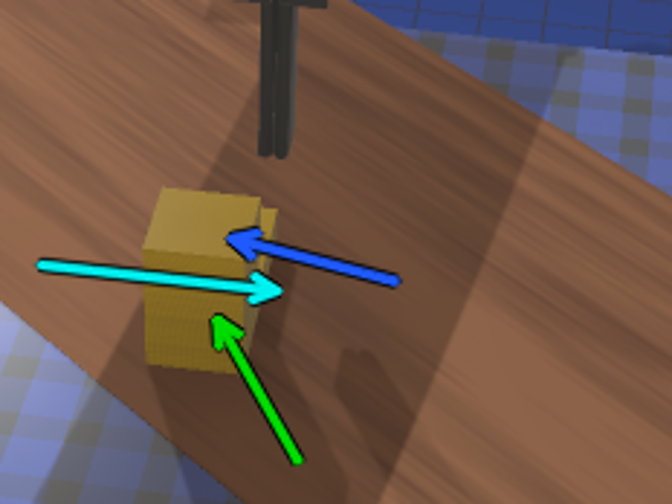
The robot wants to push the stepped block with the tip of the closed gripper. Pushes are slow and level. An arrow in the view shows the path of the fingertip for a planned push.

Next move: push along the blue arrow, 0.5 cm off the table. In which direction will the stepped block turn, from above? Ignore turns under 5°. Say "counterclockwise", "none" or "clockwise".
counterclockwise
